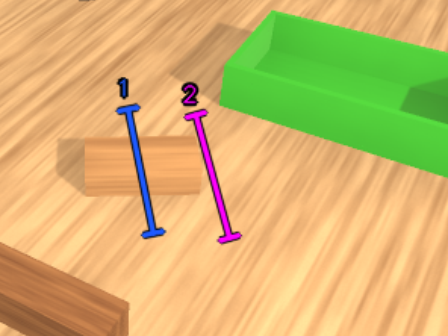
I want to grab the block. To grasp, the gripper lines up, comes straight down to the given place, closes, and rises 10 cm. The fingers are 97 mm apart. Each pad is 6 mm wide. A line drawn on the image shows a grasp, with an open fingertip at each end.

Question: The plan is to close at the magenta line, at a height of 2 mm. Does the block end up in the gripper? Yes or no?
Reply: No
